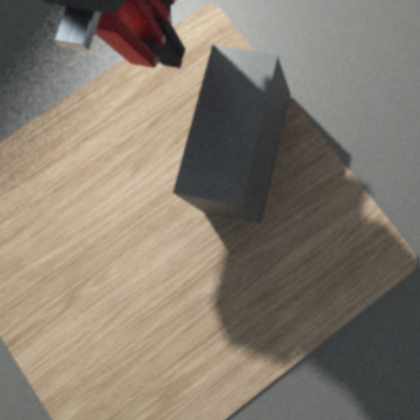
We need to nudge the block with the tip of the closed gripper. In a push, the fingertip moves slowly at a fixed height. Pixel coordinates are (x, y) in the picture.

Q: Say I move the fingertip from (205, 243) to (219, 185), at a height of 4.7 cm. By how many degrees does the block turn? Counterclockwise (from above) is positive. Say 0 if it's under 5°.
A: 0
